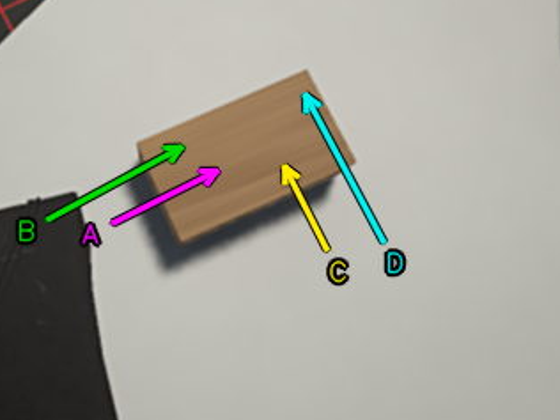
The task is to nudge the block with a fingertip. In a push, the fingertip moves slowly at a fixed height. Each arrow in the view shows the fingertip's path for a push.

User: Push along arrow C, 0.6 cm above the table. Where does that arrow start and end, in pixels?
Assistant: From (326, 249) to (284, 166)

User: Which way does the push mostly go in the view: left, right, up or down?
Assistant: up

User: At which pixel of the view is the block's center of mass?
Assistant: (241, 160)

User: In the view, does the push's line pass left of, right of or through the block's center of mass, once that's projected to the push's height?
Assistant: Right of it

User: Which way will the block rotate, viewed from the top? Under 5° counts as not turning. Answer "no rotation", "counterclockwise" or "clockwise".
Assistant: counterclockwise
